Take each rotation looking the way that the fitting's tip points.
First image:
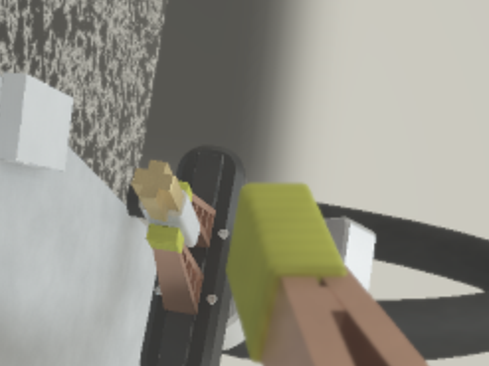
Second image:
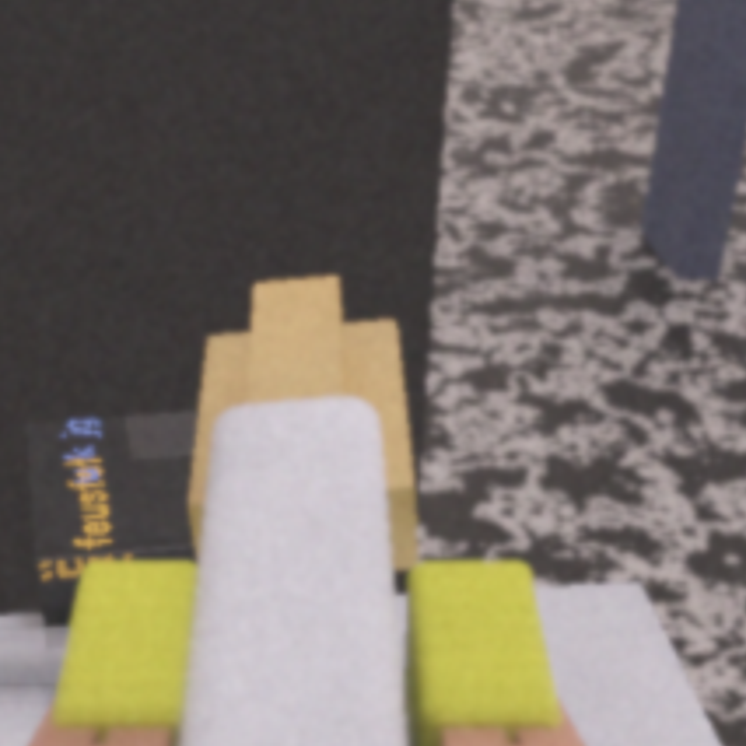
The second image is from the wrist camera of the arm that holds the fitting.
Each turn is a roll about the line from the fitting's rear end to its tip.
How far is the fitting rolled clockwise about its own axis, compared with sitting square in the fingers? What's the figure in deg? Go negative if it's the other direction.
-6
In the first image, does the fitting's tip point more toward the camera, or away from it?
toward
